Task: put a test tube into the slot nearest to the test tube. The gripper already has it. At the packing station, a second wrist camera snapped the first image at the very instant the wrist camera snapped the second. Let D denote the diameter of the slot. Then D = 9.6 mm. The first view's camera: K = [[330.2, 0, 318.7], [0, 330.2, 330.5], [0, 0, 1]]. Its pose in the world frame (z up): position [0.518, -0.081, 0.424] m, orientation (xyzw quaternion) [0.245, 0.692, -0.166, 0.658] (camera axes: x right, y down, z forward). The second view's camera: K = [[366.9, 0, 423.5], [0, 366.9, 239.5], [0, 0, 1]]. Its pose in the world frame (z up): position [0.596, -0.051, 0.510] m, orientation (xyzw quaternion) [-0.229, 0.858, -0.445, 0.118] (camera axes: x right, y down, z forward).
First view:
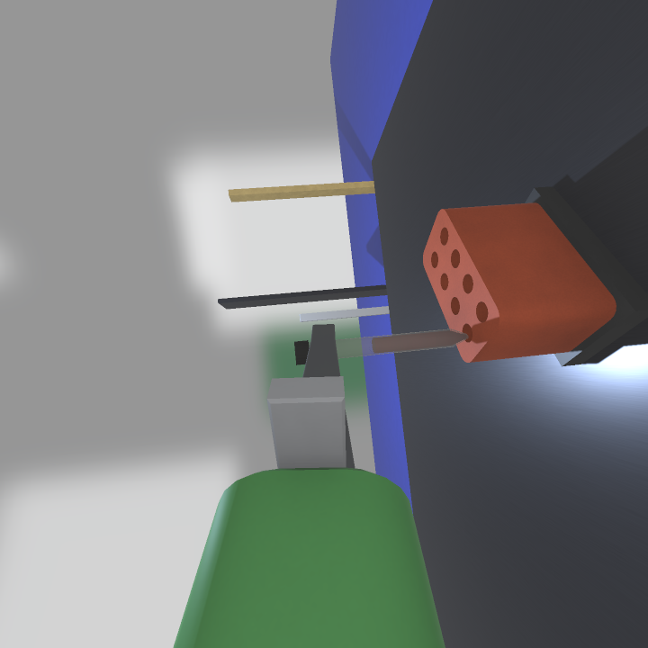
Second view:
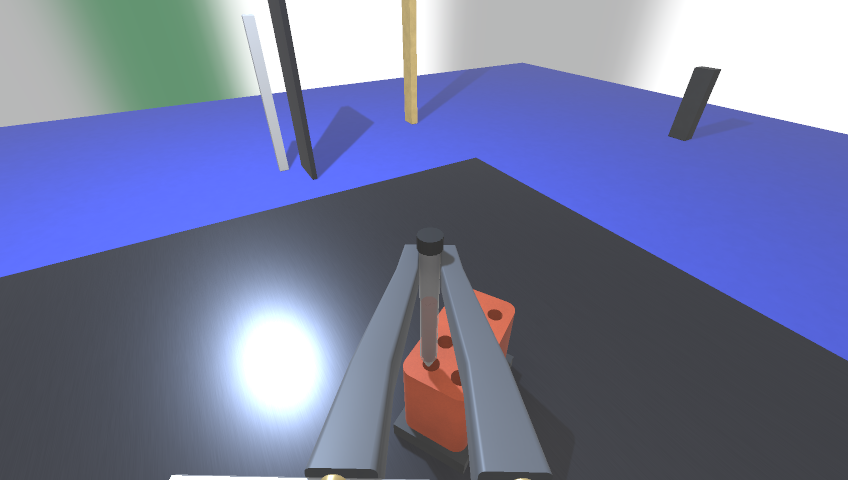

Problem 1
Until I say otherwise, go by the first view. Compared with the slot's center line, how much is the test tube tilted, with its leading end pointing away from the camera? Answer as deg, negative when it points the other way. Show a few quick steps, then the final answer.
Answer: Leading end at (467, 336)
50 mm back along its center line: (369, 346)
If it were straight, that would be at (369, 346)
The difference has a component of 0.0 px further from the camera
At about 0.46 px/mm, that's 0.0 / 0.46 = 0.0 mm
Its rear end leans asin(0.0 / 50) = 0° that way
So: 0
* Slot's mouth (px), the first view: (467, 333)
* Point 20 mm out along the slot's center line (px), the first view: (428, 336)
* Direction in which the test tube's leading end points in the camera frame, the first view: [0.99, -0.09, 0.08]
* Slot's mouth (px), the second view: (431, 363)
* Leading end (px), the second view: (428, 364)
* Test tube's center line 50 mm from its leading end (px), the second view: (429, 298)
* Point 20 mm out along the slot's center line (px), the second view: (431, 339)
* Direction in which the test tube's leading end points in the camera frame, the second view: [0.00, 0.82, 0.58]
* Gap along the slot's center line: 0.1 mm
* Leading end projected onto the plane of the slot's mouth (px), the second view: (428, 364)
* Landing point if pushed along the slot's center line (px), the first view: (467, 336)
